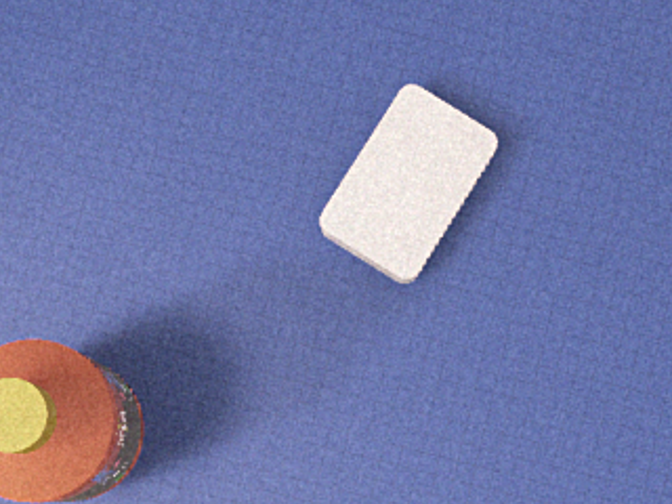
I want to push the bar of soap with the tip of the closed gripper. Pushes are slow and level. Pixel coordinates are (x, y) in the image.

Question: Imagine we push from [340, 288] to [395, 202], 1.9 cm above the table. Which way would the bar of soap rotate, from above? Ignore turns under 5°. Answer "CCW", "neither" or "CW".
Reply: neither

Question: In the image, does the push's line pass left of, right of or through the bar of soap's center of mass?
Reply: Through it

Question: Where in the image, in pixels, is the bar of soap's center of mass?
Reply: [408, 184]

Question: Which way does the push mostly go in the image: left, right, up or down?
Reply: up
